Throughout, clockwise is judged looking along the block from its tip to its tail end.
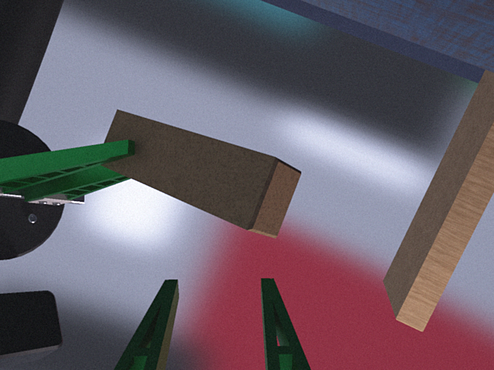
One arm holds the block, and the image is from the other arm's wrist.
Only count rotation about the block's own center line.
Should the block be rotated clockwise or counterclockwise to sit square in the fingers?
counterclockwise
